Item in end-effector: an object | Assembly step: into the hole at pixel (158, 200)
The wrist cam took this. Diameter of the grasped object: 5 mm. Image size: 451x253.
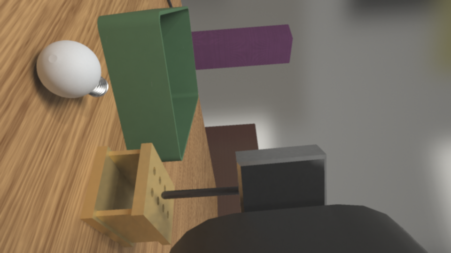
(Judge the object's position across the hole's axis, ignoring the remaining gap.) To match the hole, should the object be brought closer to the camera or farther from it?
Farther
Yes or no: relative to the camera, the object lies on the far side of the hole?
No
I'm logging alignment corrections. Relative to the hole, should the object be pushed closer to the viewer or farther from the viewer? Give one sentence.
It should be pushed farther from the viewer.
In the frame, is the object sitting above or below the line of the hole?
Above
